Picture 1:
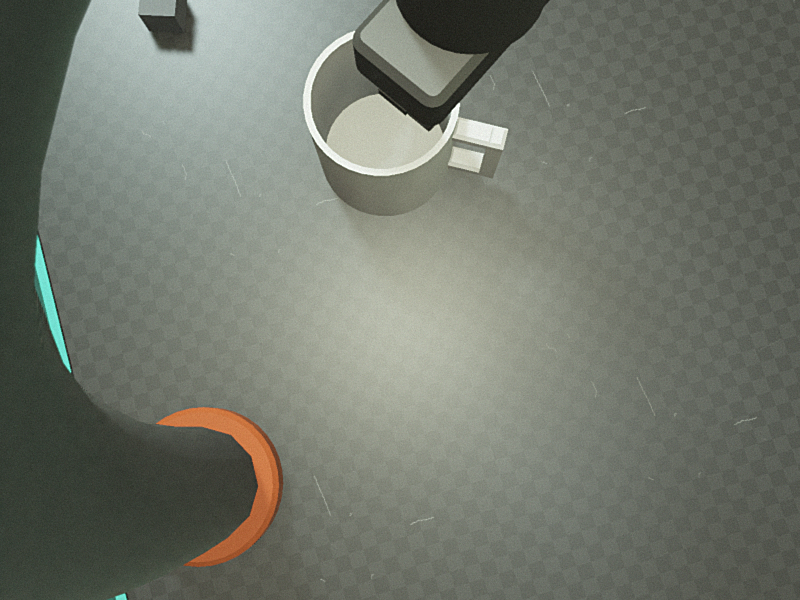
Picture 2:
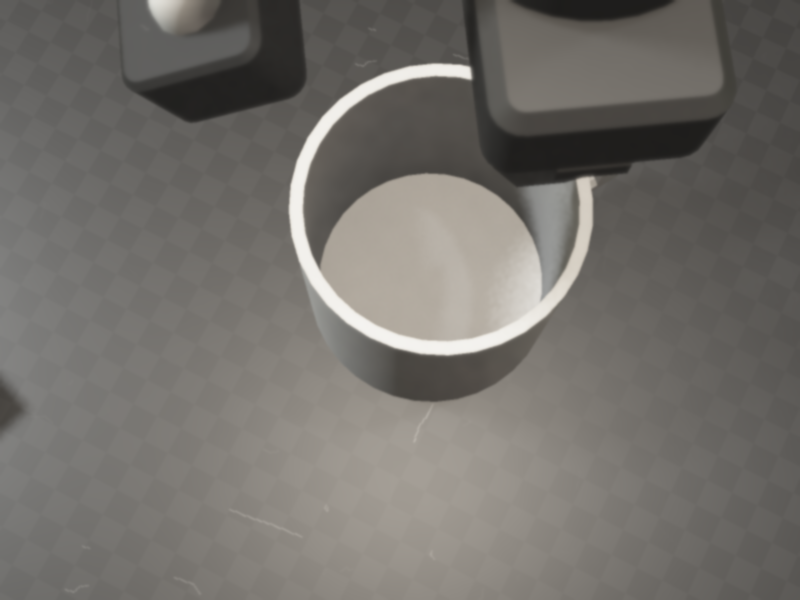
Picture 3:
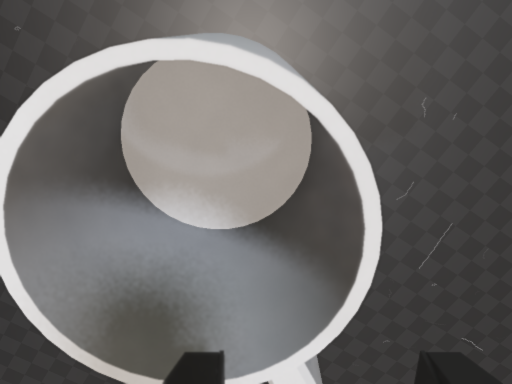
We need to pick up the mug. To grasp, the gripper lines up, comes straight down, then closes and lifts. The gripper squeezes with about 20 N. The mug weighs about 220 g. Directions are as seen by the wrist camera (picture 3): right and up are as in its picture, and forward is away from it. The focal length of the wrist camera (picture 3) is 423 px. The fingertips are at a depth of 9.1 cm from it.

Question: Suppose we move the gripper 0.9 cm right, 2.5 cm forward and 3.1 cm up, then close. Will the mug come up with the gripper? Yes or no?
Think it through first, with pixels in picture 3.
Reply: Open fingertips: (264, 220) and (413, 221)
Their height above the table: 6.2 cm
Way in: clear.
The fingers overlap it by 2.6 cm from their tips.
Width at the pads: 0.7 cm
Once gripped, the pads press on it about 10° from head-on.
Weight: about 220 g
Center of mass: (217, 185), 3.6 cm horizontally from the middle of where it's gripped
The pads can hold that.
Answer: Yes
